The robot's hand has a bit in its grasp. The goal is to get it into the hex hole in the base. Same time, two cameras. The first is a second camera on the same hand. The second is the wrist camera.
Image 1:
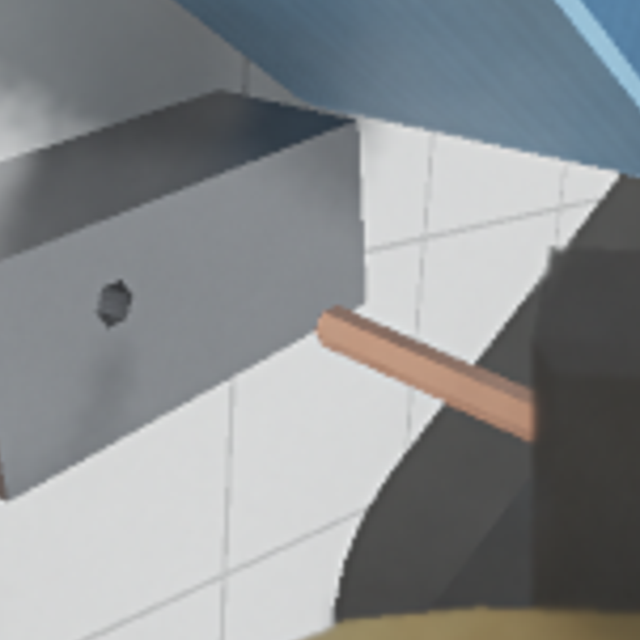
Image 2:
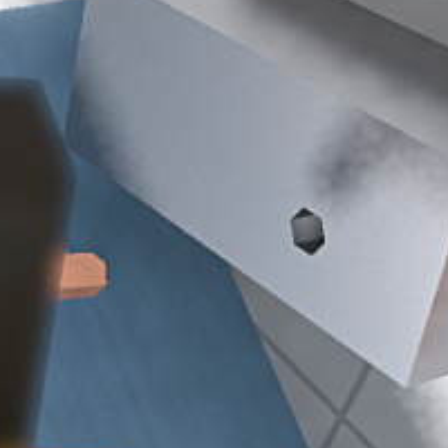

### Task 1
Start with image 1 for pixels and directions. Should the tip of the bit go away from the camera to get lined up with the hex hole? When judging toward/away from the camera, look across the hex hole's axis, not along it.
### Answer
no
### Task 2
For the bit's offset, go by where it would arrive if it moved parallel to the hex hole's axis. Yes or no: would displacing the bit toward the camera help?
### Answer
Yes
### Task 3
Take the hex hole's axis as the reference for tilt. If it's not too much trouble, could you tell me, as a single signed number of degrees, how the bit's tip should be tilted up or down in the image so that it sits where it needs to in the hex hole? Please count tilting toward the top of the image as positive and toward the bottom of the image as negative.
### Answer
-7.3°
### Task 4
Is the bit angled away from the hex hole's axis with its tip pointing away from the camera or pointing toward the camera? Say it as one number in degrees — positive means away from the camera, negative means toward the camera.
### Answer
-4.6
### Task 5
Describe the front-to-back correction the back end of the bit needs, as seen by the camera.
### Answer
Leaning toward the camera
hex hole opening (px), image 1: [114, 303]
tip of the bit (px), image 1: [327, 324]
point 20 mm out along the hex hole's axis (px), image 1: [255, 346]
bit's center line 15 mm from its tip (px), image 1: [443, 376]
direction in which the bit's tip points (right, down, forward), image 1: [-0.87, -0.38, 0.30]
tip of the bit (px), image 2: [94, 274]
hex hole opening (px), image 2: [307, 231]
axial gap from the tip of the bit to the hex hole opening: 26.2 mm
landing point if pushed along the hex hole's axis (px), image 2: [276, 231]
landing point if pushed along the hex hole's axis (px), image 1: [140, 271]
